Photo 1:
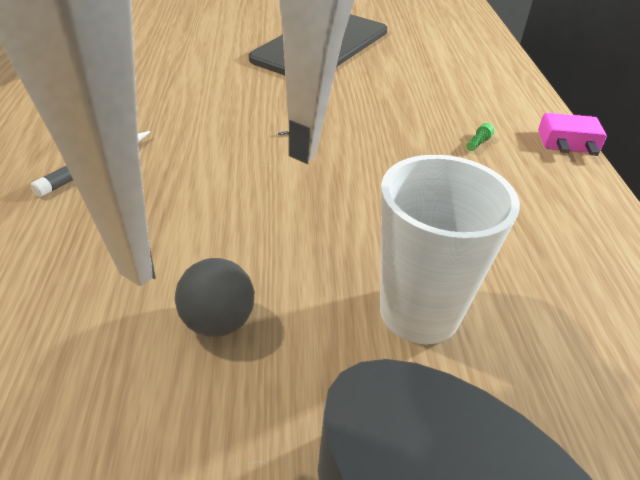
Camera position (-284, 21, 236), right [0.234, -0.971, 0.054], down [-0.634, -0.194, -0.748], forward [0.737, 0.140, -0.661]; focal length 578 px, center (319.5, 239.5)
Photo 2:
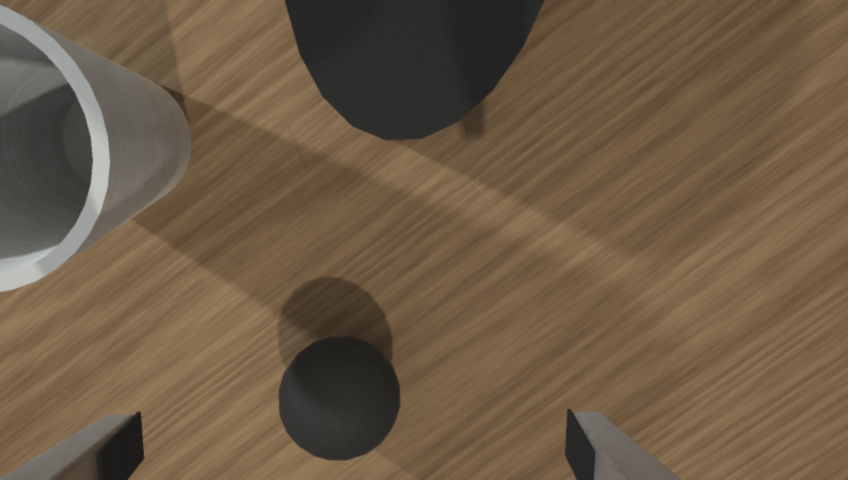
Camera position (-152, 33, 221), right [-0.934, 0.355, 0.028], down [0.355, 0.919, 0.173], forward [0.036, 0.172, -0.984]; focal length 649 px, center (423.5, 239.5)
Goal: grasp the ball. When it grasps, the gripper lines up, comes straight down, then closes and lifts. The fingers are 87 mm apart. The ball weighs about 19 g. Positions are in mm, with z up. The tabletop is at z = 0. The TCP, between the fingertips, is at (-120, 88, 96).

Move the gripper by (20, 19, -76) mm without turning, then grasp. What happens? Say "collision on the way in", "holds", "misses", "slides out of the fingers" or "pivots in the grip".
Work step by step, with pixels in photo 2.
Open fingertips: (204, 395) and (471, 394)
Their height above the table: 19 mm
Way in: clear.
The fingers overlap it by 20 mm from their tips.
Width at the pads: 39 mm
Once gripped, the pads press on it head-on.
Weight: about 19 g
Center of mass: (340, 397), 1 mm horizontally from the middle of where it's gripped
The pads can hold that.
Answer: holds

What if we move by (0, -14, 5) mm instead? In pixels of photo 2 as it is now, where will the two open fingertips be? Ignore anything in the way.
(101, 384) and (549, 382)

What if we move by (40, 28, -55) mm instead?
(133, 474) and (425, 472)

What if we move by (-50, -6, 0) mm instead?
(361, 324) and (789, 323)

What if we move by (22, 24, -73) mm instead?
(203, 417) and (472, 415)
